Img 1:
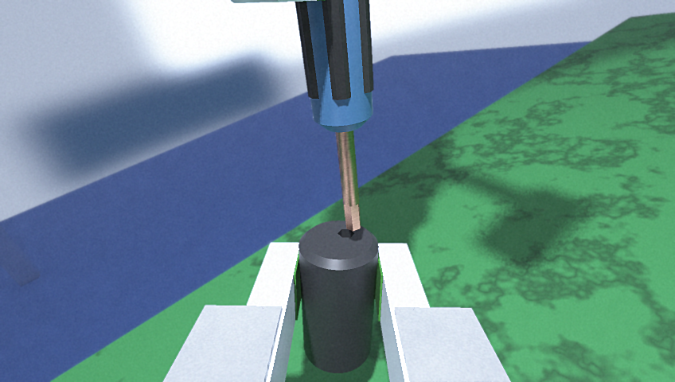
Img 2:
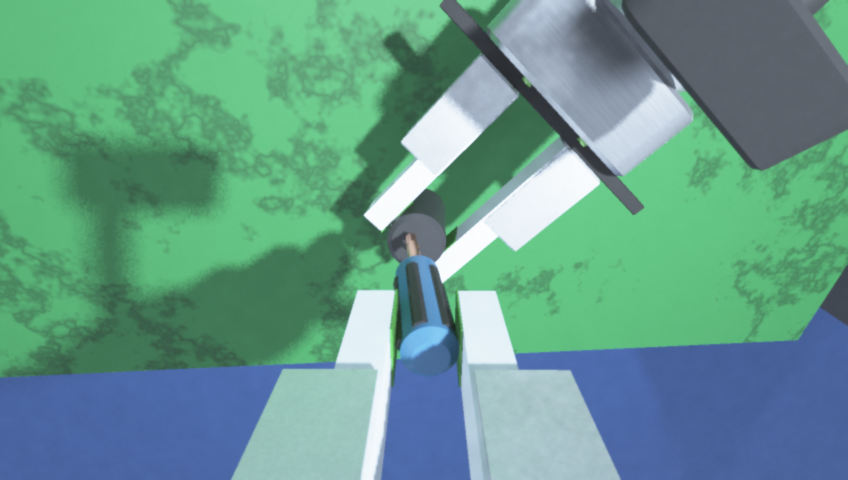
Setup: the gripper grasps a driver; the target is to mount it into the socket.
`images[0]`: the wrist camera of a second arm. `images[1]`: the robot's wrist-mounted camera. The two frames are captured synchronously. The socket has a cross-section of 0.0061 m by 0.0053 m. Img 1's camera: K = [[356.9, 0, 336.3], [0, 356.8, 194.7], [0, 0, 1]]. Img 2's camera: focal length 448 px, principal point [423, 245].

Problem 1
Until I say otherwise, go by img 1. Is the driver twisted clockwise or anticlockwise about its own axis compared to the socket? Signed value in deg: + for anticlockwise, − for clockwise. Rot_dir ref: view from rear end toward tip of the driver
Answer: 23
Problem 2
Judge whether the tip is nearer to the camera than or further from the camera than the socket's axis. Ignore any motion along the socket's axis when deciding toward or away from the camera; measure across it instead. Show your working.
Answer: Img 1: tip at [353, 226], socket at [346, 233]
Img 2: tip at [411, 237], socket at [407, 244]
Let g be the gap along the axis, d the offset away from img 1's camera, and s the offset to the right in img 1
s ≈ 2.5 mm
In img 1 it looks 2.2 mm out along the axis: 0.83 g + 0.56 d - 0.01 s = 2.2
In img 2 it looks 1.1 mm across the axis (right is positive): -0.57 d - 0.82 s = 1.1
Solving: g = 6.4 mm, d = -5.5 mm
Answer: Nearer
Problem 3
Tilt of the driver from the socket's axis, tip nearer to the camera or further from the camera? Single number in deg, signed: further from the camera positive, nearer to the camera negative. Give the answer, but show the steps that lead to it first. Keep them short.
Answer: If it were straight, the driver would be seen about 57° from end-on
It's seen about 53° from end-on
Its rear end leans 57 - 53 = 4° nearer to the camera, so its tip points further from the camera
Answer: 4
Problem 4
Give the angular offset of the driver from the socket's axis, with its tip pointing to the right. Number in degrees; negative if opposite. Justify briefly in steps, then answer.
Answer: Tip at [353, 226]
50 mm back along its center line: [338, 73]
If it were straight, that would be at [359, 70]
The difference has a component of 20.0 px to the left
At about 3.78 px/mm, that's 20.0 / 3.78 = 5.3 mm
Its rear end leans asin(5.3 / 50) = 6° that way, so its tip points to the right
Answer: 6
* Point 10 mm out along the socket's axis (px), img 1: [346, 209]
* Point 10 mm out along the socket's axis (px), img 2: [405, 252]
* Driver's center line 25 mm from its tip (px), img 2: [414, 260]
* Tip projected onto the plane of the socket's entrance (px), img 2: [412, 233]
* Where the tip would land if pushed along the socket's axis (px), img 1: [353, 242]
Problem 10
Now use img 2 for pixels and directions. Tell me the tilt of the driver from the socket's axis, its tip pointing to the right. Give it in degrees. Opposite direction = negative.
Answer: -7
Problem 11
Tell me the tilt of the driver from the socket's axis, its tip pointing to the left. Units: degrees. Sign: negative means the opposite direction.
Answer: 7
